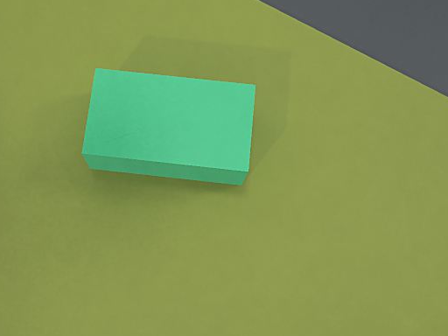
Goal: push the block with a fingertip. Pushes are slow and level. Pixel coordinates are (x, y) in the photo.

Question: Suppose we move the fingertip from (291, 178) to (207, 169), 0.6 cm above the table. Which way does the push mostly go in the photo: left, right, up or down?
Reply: left

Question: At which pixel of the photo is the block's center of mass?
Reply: (170, 128)

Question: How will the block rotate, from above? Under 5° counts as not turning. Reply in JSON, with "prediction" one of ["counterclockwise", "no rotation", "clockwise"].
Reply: {"prediction": "clockwise"}
